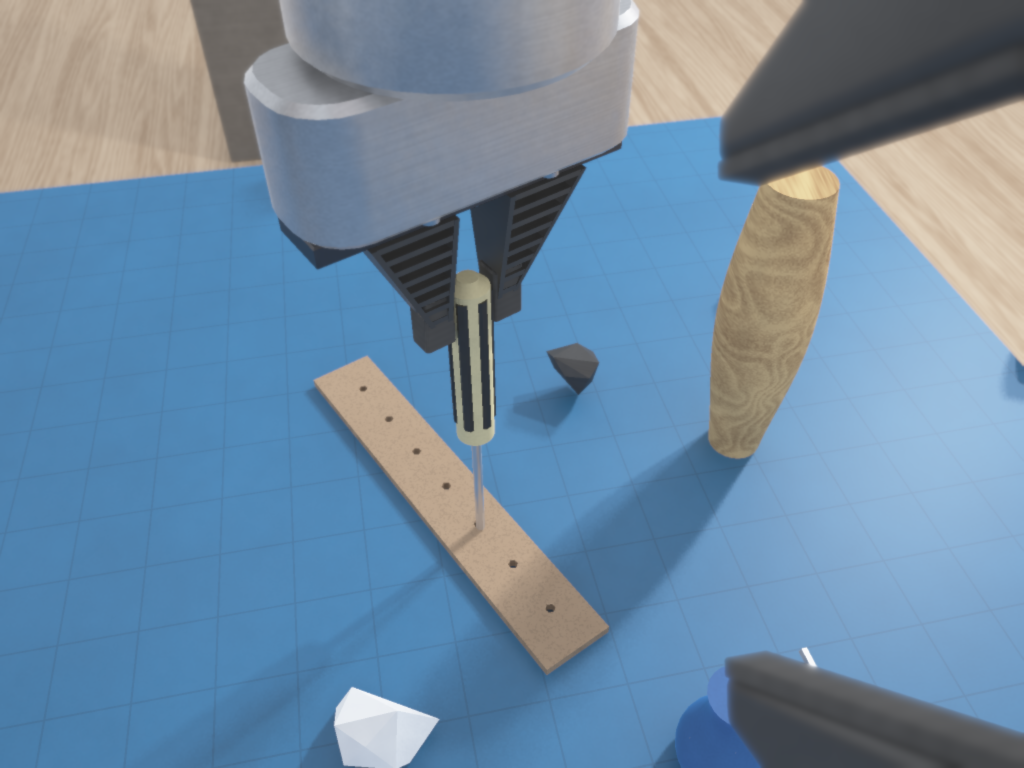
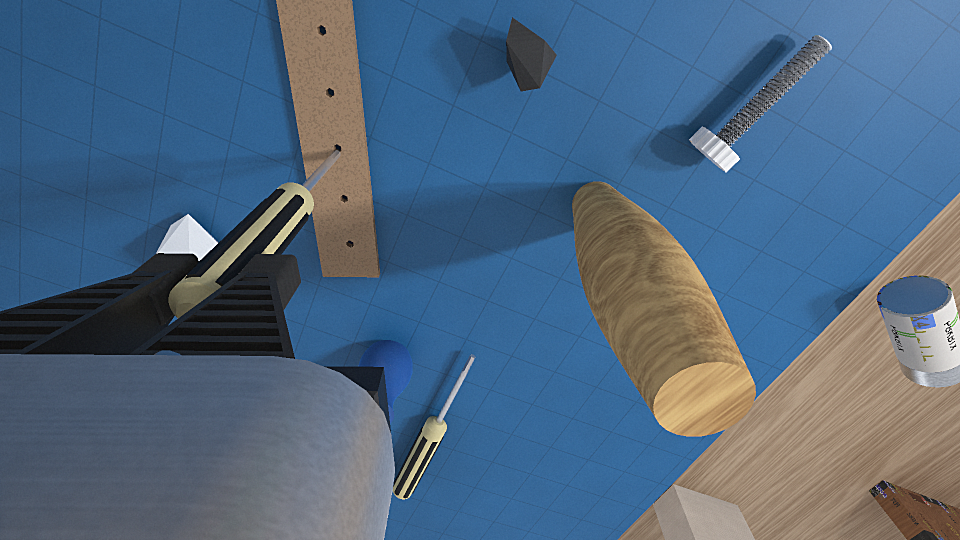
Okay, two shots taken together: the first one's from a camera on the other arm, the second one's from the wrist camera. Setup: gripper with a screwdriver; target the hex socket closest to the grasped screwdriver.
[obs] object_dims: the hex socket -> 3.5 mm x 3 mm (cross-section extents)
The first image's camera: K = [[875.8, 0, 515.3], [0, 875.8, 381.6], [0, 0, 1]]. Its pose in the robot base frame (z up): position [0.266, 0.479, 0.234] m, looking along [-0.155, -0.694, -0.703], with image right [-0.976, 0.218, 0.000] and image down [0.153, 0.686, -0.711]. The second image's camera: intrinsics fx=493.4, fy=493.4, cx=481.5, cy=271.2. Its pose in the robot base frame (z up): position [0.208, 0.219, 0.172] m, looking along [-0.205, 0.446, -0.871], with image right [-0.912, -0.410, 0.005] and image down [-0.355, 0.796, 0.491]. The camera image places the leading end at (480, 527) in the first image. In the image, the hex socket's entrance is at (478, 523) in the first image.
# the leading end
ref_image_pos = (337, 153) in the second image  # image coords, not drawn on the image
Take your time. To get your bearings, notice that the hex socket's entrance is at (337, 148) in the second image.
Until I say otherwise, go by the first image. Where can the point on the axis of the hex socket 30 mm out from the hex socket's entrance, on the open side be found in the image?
(475, 470)
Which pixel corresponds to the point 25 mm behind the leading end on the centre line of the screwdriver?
(478, 483)
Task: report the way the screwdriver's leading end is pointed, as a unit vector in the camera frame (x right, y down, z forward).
[0.00, 0.71, 0.71]
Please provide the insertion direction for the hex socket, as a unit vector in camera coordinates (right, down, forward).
[0.00, 0.71, 0.70]
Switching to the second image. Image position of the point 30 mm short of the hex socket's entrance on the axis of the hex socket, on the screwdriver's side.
(315, 172)
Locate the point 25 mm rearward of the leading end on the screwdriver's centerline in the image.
(319, 173)
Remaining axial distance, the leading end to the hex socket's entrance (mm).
0.2 mm
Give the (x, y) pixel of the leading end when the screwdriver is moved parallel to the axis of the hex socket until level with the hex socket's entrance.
(337, 153)
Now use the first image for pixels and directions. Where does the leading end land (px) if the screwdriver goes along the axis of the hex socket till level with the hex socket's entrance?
(480, 527)
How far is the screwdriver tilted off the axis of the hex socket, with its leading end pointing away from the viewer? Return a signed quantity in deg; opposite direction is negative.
0.4
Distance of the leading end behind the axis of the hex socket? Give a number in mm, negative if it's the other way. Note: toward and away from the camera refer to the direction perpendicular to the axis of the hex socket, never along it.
-1.8
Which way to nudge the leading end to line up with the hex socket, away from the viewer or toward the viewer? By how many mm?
1.8 mm away
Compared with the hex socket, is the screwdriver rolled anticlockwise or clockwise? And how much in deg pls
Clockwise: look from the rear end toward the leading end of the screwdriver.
Unclear from this view: probably between 28.0 degrees clockwise and 4.0 degrees anticlockwise. A closer look or another angle would help.
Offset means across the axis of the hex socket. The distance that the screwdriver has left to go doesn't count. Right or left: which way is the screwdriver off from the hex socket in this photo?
It's off to the right.
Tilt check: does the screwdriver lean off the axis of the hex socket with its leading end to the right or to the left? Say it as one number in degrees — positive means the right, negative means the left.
0.2
